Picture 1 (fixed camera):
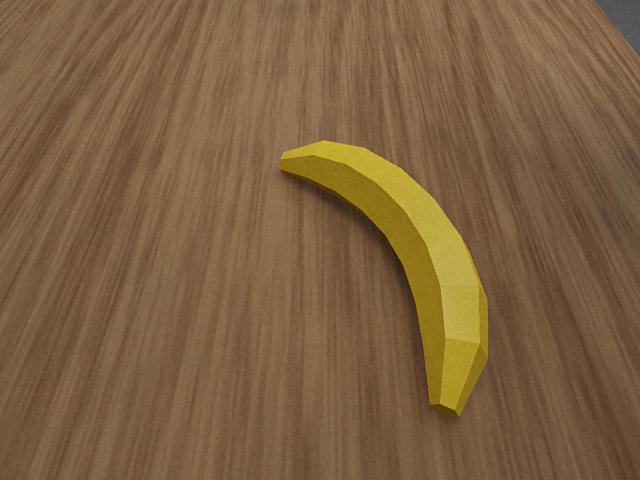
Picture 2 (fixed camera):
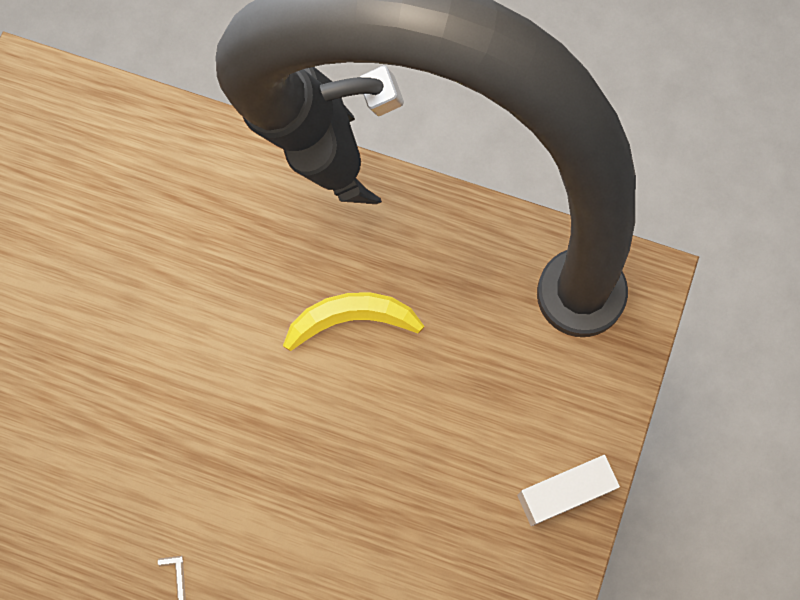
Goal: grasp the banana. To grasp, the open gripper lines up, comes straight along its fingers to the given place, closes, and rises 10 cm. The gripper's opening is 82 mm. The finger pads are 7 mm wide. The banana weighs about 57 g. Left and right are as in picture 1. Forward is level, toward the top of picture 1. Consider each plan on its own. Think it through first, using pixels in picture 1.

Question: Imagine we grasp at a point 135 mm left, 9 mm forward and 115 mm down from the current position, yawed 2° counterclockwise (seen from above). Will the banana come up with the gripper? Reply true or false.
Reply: Open fingertips: (290, 226) and (421, 148)
Their height above the table: 9 mm
Way in: clear.
The fingers overlap it by 17 mm from their tips.
Width at the pads: 28 mm
Once gripped, the pads press on it about 10° from head-on.
Weight: about 57 g
Center of mass: (398, 231)
The pads can hold that.
Answer: true

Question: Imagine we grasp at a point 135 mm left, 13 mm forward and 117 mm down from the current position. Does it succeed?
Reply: Open fingertips: (289, 218) and (422, 146)
Their height above the table: 7 mm
Way in: clear.
The fingers overlap it by 17 mm from their tips.
Width at the pads: 28 mm
Once gripped, the pads press on it about 10° from head-on.
Weight: about 57 g
Center of mass: (398, 231)
The pads can hold that.
Answer: Yes

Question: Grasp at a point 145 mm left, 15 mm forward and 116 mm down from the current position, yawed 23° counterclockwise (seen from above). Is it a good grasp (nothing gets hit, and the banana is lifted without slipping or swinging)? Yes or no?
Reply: Open fingertips: (294, 233) and (377, 128)
Their height above the table: 8 mm
Way in: clear.
The fingers overlap it by 14 mm from their tips.
Width at the pads: 25 mm
Once gripped, the pads press on it about 5° from head-on.
Weight: about 57 g
Center of mass: (398, 231)
The pads can hold that.
Answer: Yes

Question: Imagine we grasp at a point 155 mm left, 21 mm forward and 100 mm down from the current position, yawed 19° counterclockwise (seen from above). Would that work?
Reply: Open fingertips: (261, 195) and (363, 97)
Their height above the table: 24 mm
Way in: clear.
Between the pads: nothing. They close 4 mm short of it.
Answer: No

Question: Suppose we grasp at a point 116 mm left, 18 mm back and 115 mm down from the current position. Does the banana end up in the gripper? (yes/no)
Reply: Open fingertips: (332, 274) and (472, 187)
Their height above the table: 9 mm
Way in: clear.
The fingers overlap it by 18 mm from their tips.
Width at the pads: 28 mm
Once gripped, the pads press on it about 10° from head-on.
Weight: about 57 g
Center of mass: (398, 231)
The pads can hold that.
Answer: yes
